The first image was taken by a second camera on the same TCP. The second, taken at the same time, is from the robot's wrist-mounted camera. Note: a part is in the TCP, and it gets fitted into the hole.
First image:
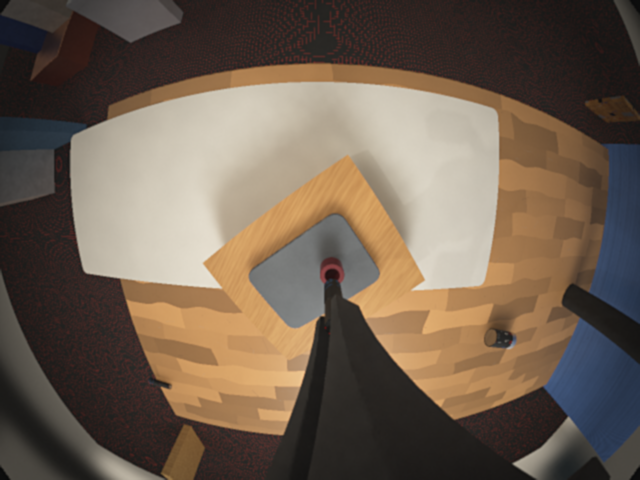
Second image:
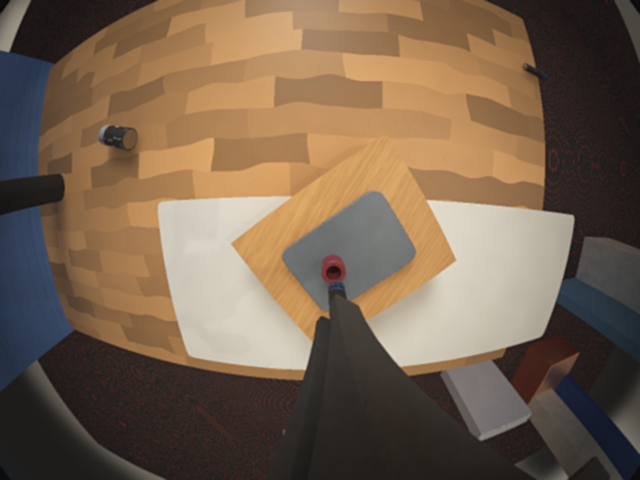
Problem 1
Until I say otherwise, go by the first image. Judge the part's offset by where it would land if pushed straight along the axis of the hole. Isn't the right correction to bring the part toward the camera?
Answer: No

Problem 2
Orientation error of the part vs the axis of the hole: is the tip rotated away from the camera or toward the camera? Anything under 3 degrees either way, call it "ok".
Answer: ok

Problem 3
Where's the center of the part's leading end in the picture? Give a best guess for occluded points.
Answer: [332, 286]

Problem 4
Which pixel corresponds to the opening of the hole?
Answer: [332, 275]

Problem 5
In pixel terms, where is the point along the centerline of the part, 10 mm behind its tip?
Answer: [333, 293]

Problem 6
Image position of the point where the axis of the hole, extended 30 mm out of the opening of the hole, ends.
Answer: [334, 295]

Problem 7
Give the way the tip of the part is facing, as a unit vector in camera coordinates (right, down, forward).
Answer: [0.00, -0.24, 0.97]

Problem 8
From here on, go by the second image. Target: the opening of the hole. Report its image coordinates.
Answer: [333, 273]

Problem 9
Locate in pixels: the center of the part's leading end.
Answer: [336, 288]

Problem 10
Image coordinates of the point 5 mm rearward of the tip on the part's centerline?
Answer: [336, 291]

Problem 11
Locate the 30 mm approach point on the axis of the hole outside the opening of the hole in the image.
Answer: [335, 291]

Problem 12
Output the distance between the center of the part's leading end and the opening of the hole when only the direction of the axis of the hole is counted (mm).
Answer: 21.4 mm

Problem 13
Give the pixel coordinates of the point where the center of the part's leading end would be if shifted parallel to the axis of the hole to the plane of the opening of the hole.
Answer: [334, 275]

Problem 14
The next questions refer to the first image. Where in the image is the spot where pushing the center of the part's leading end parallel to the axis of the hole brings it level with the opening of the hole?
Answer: [331, 273]
